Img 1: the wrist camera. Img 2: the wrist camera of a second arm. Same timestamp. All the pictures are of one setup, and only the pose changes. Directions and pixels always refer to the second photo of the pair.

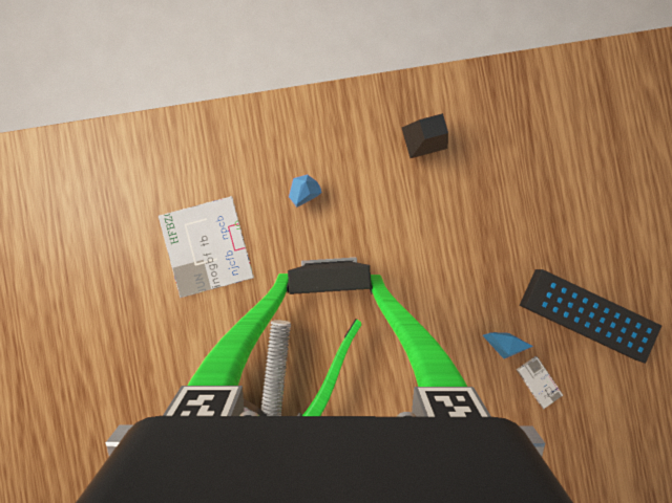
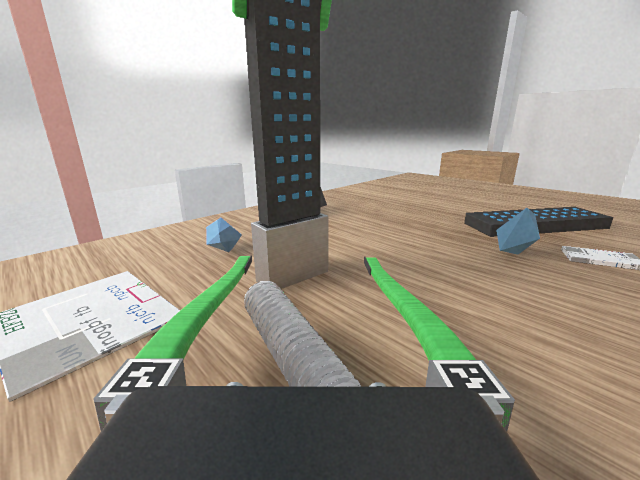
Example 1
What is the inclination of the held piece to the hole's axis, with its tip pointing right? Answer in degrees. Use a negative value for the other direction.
0

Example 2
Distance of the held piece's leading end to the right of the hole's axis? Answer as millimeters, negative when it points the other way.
0.0

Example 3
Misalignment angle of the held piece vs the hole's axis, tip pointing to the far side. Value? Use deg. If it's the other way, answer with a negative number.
0
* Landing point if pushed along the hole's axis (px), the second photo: (290, 218)

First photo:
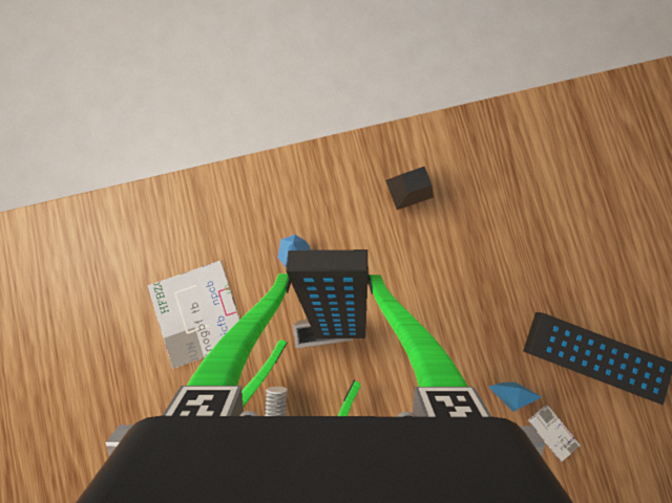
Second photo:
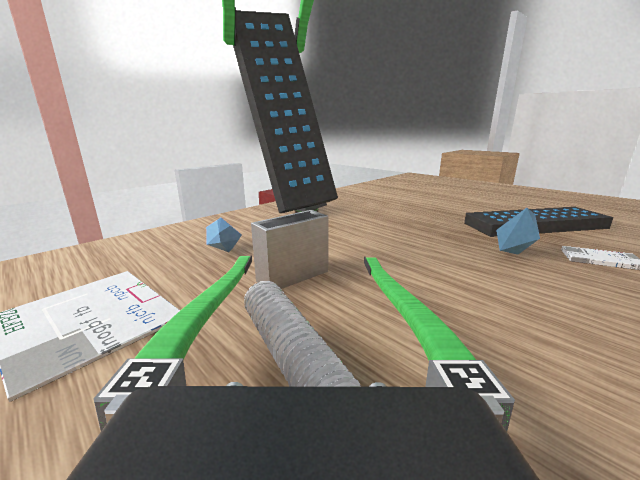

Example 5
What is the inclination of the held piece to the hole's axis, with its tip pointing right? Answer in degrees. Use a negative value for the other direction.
14

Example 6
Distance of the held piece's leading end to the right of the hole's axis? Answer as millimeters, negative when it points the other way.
13.2

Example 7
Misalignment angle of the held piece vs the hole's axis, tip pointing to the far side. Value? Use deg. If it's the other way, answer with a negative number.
-19
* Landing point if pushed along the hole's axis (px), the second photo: (309, 214)

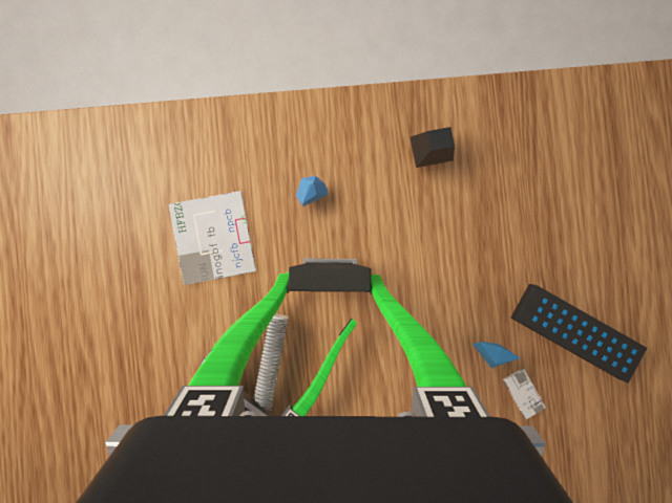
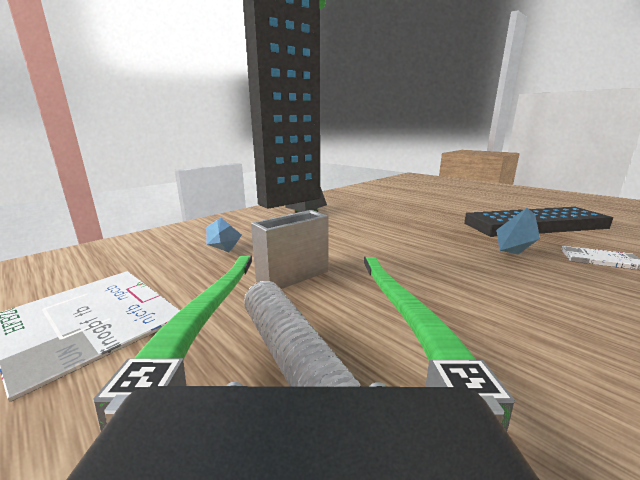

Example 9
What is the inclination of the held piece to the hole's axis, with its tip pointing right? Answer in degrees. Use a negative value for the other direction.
0

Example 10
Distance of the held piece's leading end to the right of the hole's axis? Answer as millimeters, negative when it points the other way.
0.0

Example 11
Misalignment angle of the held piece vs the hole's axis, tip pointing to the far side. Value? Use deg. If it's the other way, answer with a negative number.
0
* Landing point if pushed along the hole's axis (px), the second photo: (290, 218)

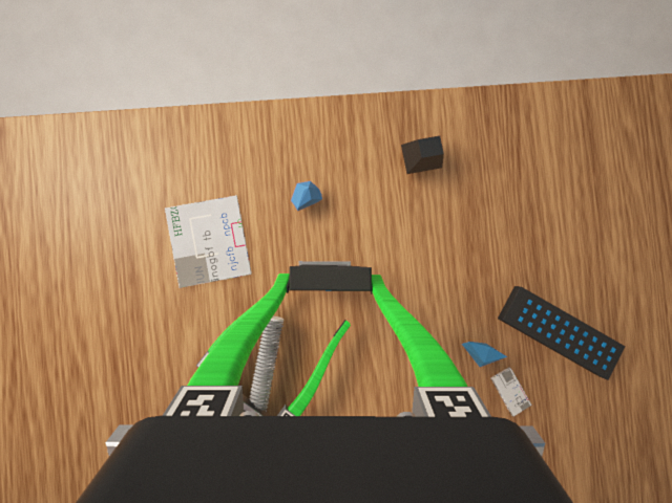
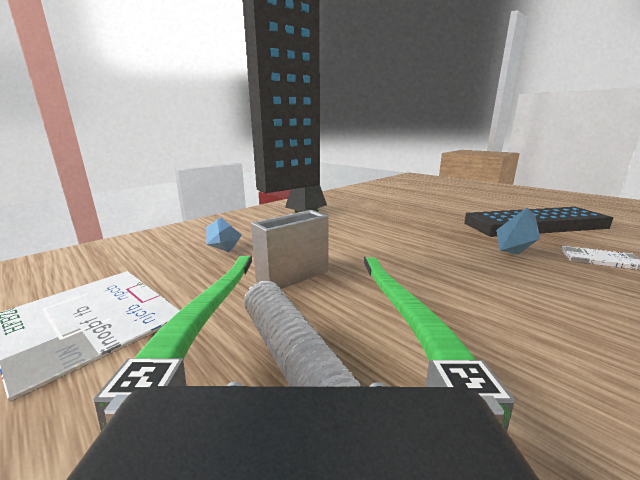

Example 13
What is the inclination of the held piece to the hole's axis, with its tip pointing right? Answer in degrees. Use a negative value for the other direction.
0

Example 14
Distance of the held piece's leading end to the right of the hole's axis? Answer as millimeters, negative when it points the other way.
-0.1

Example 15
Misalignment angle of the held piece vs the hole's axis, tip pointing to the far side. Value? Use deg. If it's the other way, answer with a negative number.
0
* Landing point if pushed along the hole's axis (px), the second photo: (290, 218)
